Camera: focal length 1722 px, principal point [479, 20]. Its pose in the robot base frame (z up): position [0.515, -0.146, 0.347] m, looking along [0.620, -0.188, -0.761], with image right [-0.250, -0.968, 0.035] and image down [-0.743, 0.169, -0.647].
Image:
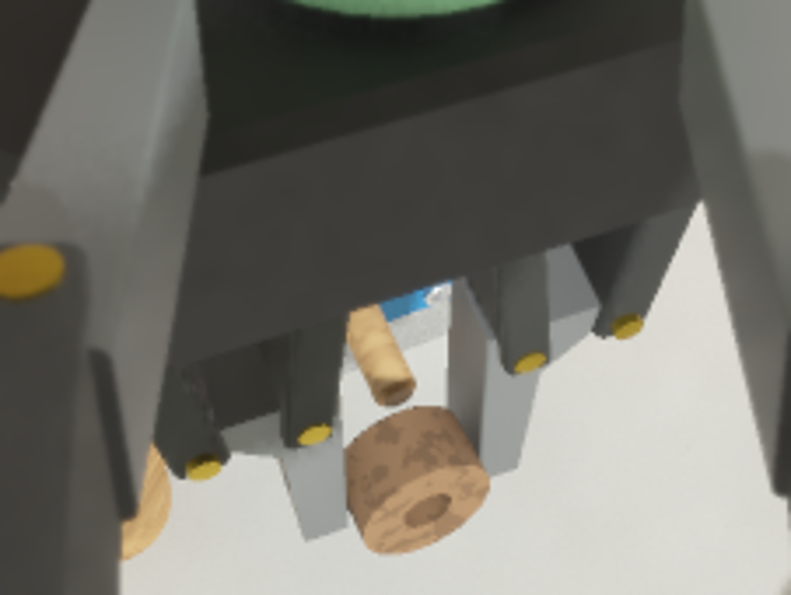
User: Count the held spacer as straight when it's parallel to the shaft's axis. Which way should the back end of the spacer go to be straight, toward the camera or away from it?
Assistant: Away from the camera, by 5°.
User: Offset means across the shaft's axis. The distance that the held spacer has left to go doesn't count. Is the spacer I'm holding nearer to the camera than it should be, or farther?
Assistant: It's nearer than it should be.
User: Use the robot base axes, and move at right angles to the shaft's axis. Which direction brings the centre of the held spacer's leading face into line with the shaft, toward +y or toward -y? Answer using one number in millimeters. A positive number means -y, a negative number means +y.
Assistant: 4.1
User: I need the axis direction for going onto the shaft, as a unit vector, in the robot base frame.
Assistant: [0.98, 0.19, 0.00]
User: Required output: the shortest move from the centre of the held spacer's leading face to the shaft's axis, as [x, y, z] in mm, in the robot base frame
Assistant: [0.8, -4.1, -1.4]
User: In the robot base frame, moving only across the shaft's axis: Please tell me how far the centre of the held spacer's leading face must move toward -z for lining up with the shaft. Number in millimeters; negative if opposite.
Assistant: 1.4
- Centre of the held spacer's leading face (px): [396, 449]
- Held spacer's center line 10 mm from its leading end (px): [423, 501]
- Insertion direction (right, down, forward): [-0.43, -0.70, 0.57]
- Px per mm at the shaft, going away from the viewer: 2.8
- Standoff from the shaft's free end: 8.5 mm
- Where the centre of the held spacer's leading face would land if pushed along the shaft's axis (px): [374, 403]
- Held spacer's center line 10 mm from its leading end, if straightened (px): [422, 504]
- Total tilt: 5 deg
